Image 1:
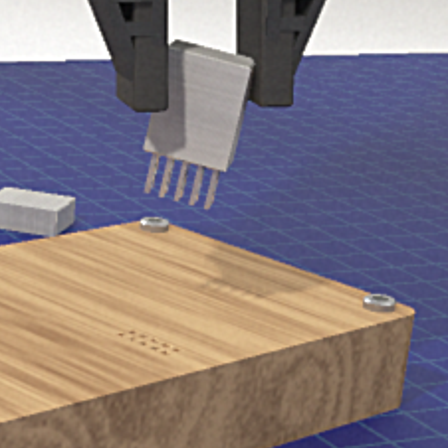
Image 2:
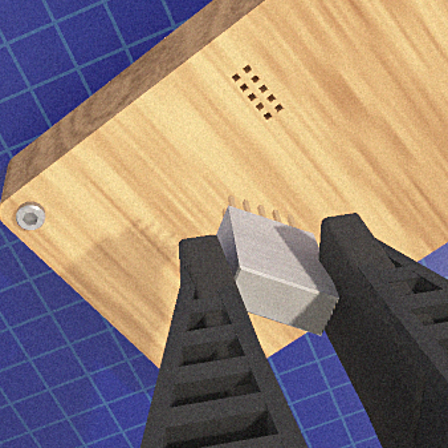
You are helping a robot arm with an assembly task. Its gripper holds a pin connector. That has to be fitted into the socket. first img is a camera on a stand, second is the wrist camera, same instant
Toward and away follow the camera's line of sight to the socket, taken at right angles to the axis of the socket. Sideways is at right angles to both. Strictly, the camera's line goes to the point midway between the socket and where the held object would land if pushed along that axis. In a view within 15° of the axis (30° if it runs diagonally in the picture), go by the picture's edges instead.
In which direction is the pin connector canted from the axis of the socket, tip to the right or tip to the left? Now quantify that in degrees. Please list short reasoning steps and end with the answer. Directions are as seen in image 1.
Tip at (178, 198)
20 mm back along its center line: (205, 80)
If it were straight, that would be at (190, 76)
The difference has a component of 15.4 px to the right
At about 6.34 px/mm, that's 15.4 / 6.34 = 2.4 mm
Its tail end leans asin(2.4 / 20) = 7° that way, so its tip points to the left
Answer: 7° left
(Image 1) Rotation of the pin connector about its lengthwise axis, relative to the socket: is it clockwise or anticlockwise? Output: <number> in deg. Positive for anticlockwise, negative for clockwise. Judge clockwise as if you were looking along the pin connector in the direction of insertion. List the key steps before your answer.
Across its tip, its midline runs from (146, 189) to (210, 207)
Matched to the socket, that would run from (155, 185) to (201, 210)
So it's rolled about 32° anticlockwise
Answer: 32
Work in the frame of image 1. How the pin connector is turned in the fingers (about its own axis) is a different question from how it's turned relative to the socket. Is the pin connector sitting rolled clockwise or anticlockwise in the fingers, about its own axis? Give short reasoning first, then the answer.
Across its tip, its midline runs from (146, 189) to (210, 207)
Square in the fingers, that would run from (145, 193) to (210, 202)
So it's rolled about 24° clockwise
Answer: Clockwise
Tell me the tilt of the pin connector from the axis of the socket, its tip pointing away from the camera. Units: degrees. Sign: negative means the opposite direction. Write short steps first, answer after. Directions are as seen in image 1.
Tip at (178, 198)
20 mm back along its center line: (205, 80)
If it were straight, that would be at (190, 76)
The difference has a component of 2.0 px nearer to the camera
At about 1.19 px/mm, that's 2.0 / 1.19 = 1.7 mm
Its tail end leans asin(1.7 / 20) = 5° that way, so its tip points further from the camera
Answer: 5
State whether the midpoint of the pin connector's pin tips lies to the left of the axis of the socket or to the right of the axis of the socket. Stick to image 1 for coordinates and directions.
Right
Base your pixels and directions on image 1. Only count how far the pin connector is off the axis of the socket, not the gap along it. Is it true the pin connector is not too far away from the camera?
No
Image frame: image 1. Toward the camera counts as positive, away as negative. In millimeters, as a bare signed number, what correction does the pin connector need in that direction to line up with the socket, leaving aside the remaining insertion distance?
12.6
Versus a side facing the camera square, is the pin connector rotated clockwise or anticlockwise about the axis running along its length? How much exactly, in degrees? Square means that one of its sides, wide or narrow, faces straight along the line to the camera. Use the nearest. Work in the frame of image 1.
8° clockwise
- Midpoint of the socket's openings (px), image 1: (149, 341)
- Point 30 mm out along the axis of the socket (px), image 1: (167, 159)
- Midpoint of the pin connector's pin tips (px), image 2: (257, 213)
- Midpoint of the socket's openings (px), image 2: (257, 93)
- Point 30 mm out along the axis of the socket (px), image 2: (305, 175)
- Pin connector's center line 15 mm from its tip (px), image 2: (270, 262)
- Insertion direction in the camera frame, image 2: [-0.05, -0.38, 0.92]
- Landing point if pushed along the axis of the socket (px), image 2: (232, 152)
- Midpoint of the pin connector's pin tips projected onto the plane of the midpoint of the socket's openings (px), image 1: (165, 318)
